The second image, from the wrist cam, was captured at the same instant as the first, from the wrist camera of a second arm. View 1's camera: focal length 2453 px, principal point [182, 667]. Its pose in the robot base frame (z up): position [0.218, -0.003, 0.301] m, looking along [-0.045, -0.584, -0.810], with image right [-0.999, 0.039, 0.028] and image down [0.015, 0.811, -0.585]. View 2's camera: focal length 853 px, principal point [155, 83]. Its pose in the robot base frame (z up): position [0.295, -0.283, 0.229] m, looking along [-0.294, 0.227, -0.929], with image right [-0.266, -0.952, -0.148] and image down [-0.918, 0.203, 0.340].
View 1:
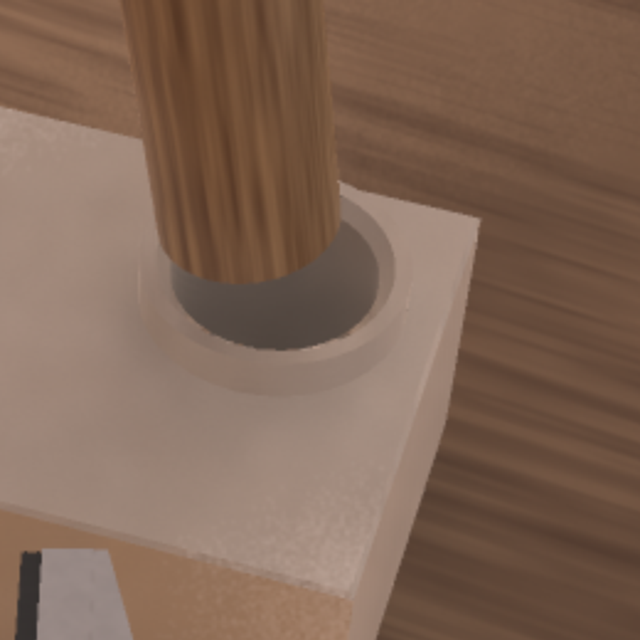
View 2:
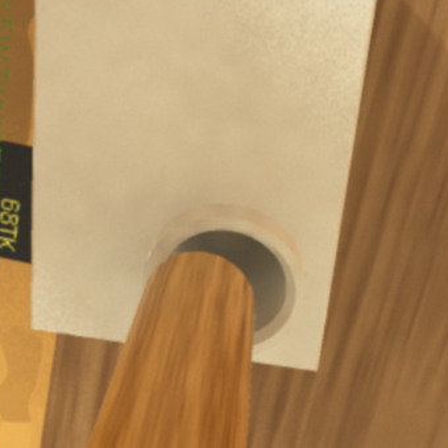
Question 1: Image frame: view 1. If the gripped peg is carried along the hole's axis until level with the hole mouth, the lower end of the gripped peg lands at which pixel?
[244, 281]

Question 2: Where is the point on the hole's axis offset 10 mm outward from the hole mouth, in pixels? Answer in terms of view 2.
[219, 315]

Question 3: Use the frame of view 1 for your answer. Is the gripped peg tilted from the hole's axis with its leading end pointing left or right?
right

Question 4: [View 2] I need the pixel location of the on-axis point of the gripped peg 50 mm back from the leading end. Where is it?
[169, 443]

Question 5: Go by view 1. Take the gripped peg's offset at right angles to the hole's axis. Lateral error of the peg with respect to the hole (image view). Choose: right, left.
Left

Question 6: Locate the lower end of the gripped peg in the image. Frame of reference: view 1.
[248, 219]

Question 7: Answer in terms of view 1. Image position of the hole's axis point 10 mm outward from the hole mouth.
[280, 208]

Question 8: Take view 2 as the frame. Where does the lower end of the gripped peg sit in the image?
[198, 304]

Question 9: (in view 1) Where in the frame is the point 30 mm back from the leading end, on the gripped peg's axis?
[226, 34]

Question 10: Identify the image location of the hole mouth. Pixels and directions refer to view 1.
[275, 262]

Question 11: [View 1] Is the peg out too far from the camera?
No

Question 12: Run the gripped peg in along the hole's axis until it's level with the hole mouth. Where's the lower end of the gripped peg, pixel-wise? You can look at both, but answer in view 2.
[203, 275]

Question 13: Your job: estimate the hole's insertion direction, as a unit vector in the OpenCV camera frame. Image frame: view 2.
[0.15, -0.34, 0.93]

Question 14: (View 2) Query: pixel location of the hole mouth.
[223, 289]

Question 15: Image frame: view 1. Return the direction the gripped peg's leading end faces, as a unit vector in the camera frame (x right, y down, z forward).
[0.12, 0.61, 0.78]

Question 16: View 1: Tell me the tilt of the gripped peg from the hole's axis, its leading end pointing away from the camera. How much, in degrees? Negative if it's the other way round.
-2

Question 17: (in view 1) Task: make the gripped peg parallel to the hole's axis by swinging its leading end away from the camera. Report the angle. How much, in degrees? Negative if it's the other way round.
2
